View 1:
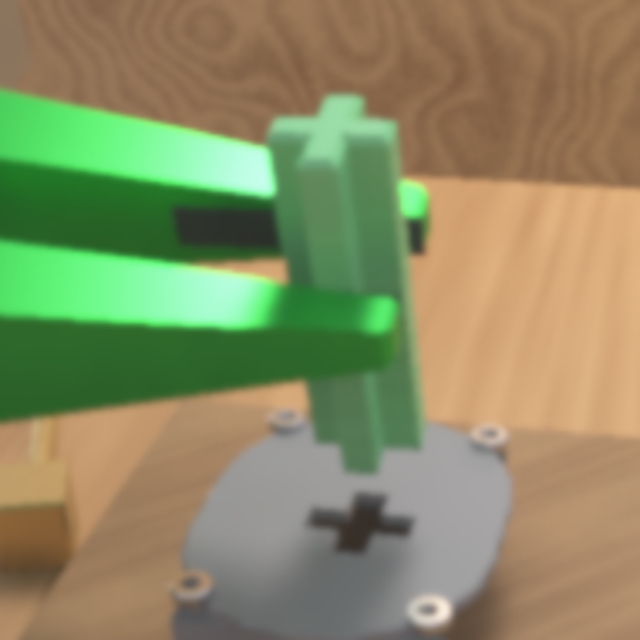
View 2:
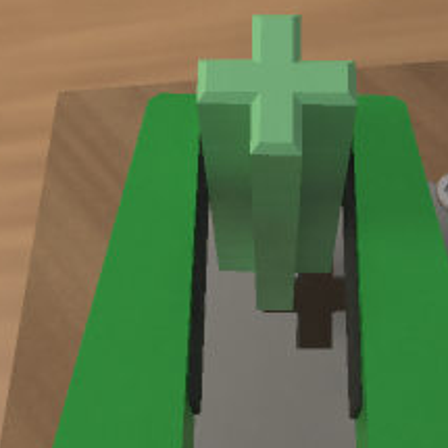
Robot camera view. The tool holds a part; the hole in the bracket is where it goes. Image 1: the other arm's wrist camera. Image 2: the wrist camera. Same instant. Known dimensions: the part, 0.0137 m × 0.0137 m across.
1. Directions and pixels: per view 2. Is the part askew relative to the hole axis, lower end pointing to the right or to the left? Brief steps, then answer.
Lower end at [274, 257]
30 mm back along its center line: [275, 159]
If it were straight, that would be at [202, 161]
The difference has a component of 71.4 px to the right
At about 9.6 px/mm, that's 71.4 / 9.6 = 7.4 mm
Its top leans asin(7.4 / 30) = 14° that way, so its lower end points to the left
Final answer: Left

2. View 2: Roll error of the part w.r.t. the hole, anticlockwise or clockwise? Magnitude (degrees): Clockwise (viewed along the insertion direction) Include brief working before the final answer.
Across its lower end, its midline runs from [226, 256] to [323, 258]
Matched to the hole, that would run from [226, 254] to [323, 259]
So it's rolled about 2° anticlockwise
Final answer: Anticlockwise, 2 degrees

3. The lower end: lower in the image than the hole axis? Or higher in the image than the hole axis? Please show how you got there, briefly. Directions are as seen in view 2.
Lower end at [274, 257], hole at [314, 294]
Gap along the axis ≈ 10.9 mm
Pushed straight in, it lands at [294, 283]
Its miss has a component of 12.3 px toward the top of the picture
Scale that way ≈ 7.43 px/mm
Offset = 12.3 / 7.43 = 1.7 mm
Final answer: Higher

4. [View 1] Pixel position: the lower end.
[371, 439]

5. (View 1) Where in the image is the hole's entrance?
[359, 522]

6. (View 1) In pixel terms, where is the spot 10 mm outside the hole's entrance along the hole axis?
[355, 456]

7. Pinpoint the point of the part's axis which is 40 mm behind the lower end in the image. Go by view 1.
[337, 182]

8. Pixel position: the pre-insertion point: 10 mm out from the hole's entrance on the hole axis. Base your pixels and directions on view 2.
[297, 270]

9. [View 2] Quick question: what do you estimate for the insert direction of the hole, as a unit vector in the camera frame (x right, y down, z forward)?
[0.30, 0.51, 0.80]

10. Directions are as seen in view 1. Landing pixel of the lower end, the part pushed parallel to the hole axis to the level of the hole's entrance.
[375, 511]

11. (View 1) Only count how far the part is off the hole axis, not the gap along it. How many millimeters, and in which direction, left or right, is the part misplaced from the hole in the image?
2.1 mm, right

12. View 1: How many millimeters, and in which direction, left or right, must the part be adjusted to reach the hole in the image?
2.1 mm, left
